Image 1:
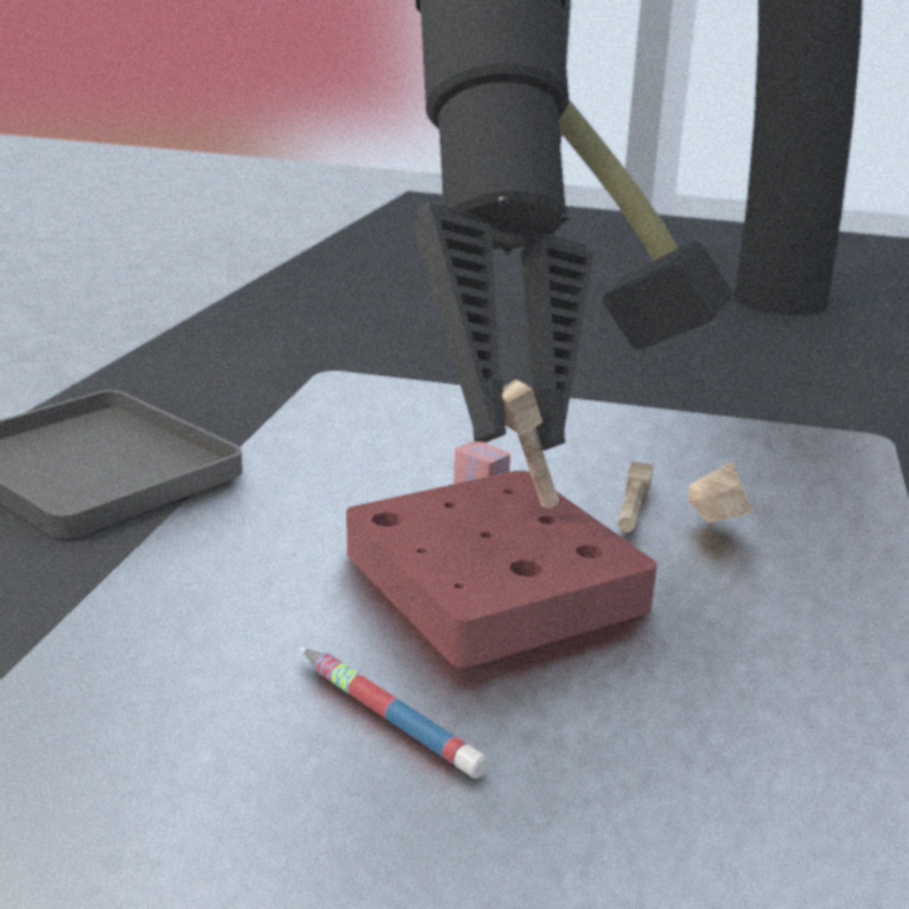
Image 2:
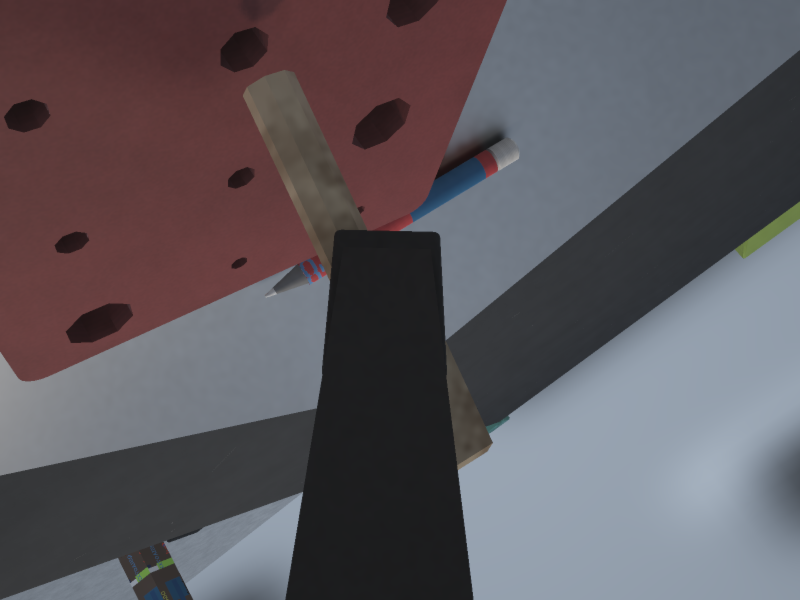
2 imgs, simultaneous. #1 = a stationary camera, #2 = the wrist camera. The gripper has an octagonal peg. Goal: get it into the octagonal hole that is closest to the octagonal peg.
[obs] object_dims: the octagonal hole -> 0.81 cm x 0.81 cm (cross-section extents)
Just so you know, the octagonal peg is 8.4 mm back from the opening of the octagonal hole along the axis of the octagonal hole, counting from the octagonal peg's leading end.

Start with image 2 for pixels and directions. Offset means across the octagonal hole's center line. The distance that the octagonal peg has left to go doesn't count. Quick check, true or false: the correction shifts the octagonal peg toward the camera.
False
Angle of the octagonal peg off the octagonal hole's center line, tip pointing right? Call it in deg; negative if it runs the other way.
10.2
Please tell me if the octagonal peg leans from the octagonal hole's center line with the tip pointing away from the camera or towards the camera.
Towards
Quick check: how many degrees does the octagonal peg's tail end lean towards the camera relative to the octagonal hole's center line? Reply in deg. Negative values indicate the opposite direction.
-19.2
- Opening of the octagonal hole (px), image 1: (547, 520)
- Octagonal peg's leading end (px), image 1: (549, 502)
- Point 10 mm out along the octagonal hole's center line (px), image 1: (548, 500)
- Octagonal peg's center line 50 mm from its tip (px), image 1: (520, 414)
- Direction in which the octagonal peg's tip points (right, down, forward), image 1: [0.30, 0.78, 0.55]
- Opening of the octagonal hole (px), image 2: (244, 50)
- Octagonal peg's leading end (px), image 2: (268, 83)
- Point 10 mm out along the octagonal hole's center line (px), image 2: (276, 96)
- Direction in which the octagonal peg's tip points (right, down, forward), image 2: [-0.42, -0.91, -0.05]
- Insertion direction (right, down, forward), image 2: [-0.54, -0.79, 0.29]
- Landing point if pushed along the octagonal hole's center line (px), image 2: (241, 44)
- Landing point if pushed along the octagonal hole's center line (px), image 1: (548, 518)
